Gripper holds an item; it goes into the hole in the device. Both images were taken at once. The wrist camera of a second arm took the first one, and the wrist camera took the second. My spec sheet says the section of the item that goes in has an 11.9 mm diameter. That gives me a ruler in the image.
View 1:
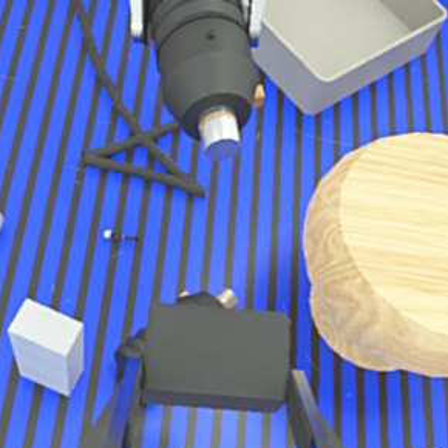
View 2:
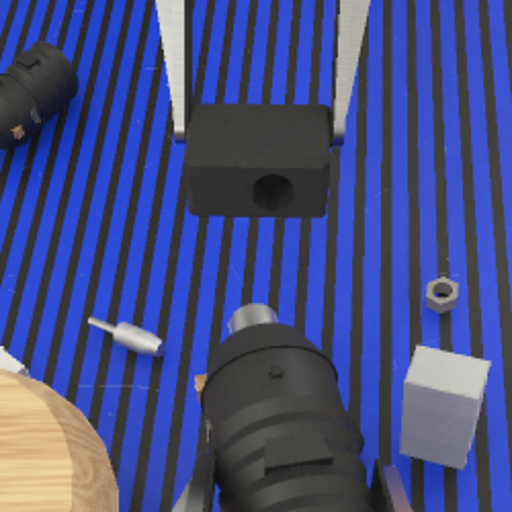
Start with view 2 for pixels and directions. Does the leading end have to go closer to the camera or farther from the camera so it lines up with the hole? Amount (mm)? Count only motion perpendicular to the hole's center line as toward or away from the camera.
5.0 mm farther
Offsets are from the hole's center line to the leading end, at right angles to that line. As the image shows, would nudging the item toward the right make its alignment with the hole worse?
No
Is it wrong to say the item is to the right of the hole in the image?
Yes
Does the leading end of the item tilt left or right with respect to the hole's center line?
left
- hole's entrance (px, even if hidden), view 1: (200, 315)
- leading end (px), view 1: (222, 149)
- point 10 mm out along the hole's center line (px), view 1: (203, 284)
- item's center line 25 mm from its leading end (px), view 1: (209, 84)
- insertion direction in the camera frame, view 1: [-0.07, 0.96, -0.25]
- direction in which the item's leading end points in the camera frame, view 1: [0.16, 0.95, -0.26]
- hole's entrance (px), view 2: (273, 193)
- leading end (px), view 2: (252, 320)
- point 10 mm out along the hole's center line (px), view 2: (271, 217)
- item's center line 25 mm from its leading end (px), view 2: (271, 401)
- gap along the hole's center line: 53.9 mm
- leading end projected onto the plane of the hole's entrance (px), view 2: (262, 177)
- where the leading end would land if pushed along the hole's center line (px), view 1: (212, 310)
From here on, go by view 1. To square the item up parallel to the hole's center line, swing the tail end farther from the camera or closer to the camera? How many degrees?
0.4° closer
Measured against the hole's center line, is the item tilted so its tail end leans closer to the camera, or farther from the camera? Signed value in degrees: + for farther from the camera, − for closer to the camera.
0.4
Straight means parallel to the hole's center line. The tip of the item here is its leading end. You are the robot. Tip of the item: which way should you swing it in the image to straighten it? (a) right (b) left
b
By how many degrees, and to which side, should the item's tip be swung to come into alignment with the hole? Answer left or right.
13.2 degrees, left
